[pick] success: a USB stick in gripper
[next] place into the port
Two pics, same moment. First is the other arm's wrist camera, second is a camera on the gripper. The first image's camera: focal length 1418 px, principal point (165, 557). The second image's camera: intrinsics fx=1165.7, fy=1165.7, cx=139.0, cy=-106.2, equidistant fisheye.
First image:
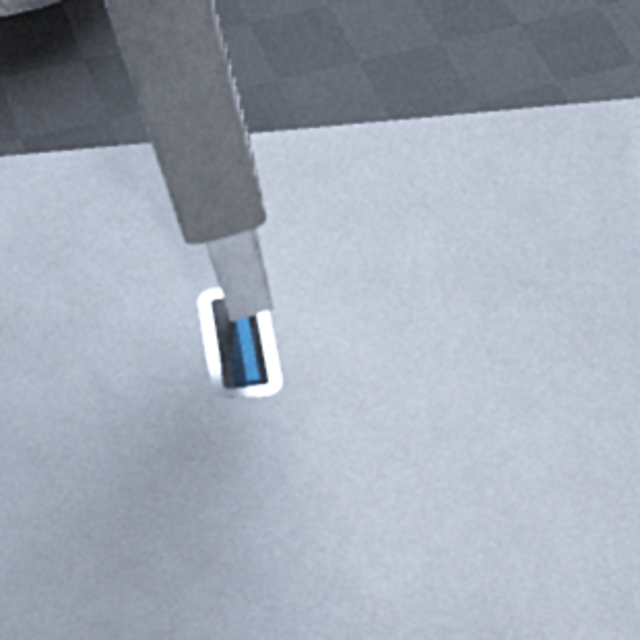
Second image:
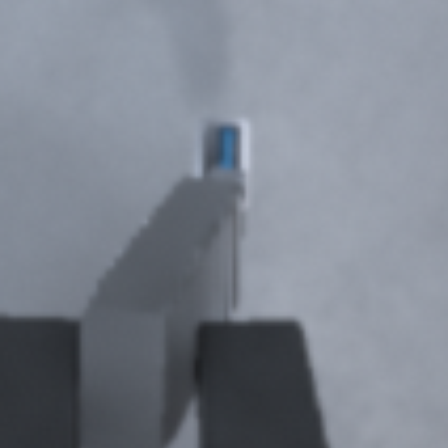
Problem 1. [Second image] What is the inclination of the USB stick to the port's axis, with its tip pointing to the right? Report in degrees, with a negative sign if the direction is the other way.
12
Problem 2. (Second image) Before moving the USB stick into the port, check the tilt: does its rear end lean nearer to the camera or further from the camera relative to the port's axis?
Nearer
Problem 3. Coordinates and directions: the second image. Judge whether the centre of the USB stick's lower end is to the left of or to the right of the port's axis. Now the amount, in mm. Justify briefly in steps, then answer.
Tip at (226, 212), port at (221, 167)
Gap along the axis ≈ 11.8 mm
Pushed straight in, it lands at (221, 174)
Its miss has a component of 1.2 px to the left
Scale that way ≈ 7.27 px/mm
Offset = 1.2 / 7.27 = 0.2 mm
Answer: Left, 0.2 mm
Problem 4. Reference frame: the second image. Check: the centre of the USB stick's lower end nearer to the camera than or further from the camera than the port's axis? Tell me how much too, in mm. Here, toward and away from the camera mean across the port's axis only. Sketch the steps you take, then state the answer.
The second image: tip at (226, 212), port at (221, 167)
The first image: tip at (244, 277), port at (239, 341)
Let g be the gap along the axis, d the offset away from the second image's camera, and s the offset to the right in the second image
s ≈ -0.2 mm
In the second image it looks 5.9 mm out along the axis: 0.42 g + 0.91 d = 5.9
In the first image it looks 6.4 mm out along the axis: 0.61 g - 0.74 d + 0.26 s = 6.4
Solving: g = 11.8 mm, d = 1.0 mm
Answer: Further, 1.0 mm
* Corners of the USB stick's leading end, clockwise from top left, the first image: (216, 245), (258, 234), (274, 311), (230, 323)
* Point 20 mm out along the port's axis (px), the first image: (246, 214)
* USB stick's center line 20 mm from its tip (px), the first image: (197, 117)
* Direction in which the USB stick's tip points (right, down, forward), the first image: [0.26, 0.58, 0.77]
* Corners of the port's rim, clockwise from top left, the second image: (204, 124), (242, 125), (238, 208), (201, 207)
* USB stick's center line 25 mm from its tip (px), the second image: (187, 278)
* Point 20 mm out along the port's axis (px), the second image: (230, 234)
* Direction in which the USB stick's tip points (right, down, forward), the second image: [0.24, -0.03, 0.97]
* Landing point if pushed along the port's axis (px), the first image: (240, 349)
